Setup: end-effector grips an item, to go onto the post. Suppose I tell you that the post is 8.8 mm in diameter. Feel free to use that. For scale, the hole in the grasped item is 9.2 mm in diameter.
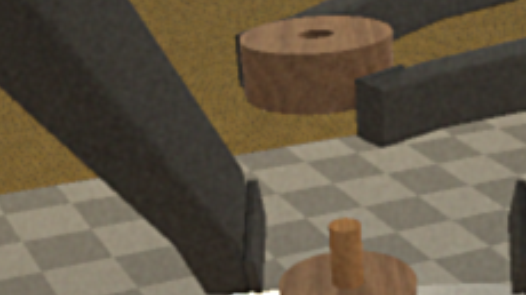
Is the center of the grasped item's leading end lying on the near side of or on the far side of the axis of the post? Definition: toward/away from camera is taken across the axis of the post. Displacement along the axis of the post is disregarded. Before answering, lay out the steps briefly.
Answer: Leading end at (320, 92), post at (344, 224)
Gap along the axis ≈ 36.1 mm
Pushed straight on, it lands at (327, 218)
Its miss has a component of 7.1 px to the far side
Scale that way ≈ 1.57 px/mm
Offset = 7.1 / 1.57 = 4.5 mm
So: Far side

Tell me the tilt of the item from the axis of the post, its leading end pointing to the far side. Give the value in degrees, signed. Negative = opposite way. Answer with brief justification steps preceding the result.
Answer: If it were straight, the item would be seen about 71° from end-on
It's seen about 73° from end-on
Its rear end leans 73 - 71 = 2° to the far side, so its leading end points to the near side
So: -2

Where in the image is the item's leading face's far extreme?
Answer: (319, 71)

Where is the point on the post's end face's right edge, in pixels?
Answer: (361, 223)

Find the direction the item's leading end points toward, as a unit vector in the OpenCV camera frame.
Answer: [0.05, 0.90, 0.43]

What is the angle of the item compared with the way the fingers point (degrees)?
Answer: 89

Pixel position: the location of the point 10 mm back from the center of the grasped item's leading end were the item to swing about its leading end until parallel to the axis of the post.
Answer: (317, 54)
